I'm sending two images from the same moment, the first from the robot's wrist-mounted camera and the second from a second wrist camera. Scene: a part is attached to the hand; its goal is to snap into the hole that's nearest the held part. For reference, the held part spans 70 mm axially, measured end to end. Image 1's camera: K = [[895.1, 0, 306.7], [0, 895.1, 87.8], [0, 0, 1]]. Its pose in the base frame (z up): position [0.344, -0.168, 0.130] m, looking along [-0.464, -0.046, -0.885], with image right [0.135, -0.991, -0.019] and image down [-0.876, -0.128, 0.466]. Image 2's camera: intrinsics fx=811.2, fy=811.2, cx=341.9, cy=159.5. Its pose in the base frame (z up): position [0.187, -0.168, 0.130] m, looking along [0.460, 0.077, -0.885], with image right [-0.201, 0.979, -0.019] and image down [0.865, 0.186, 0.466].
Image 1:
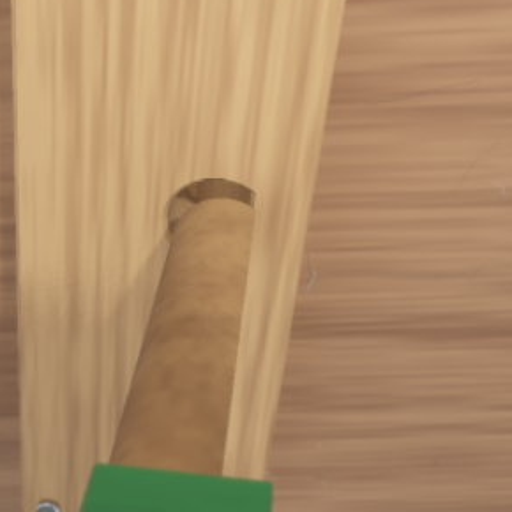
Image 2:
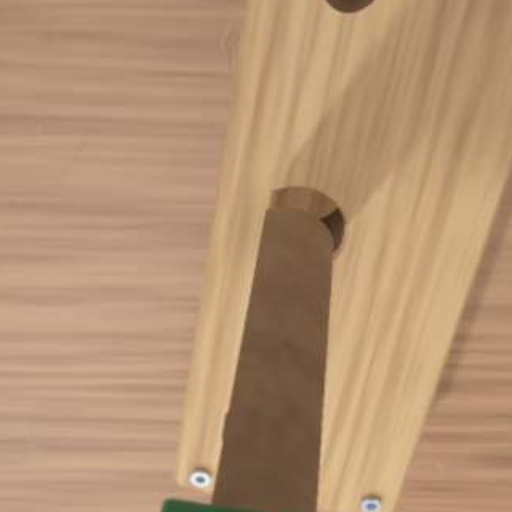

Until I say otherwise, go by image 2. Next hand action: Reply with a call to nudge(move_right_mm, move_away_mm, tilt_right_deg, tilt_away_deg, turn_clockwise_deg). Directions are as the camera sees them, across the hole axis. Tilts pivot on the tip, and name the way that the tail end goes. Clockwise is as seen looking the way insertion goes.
nudge(1.4, -0.2, 0, -5, 0)
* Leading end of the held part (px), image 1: [223, 241]
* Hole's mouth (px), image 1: [217, 224]
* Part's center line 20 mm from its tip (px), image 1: [207, 325]
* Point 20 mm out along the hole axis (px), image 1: [200, 313]
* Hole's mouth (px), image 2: [297, 229]
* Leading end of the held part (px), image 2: [286, 244]
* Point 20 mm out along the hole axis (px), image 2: [287, 305]
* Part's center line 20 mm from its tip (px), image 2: [273, 334]
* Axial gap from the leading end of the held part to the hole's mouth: 4.4 mm
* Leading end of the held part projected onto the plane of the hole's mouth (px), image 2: [288, 229]
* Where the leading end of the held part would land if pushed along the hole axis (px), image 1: [225, 223]
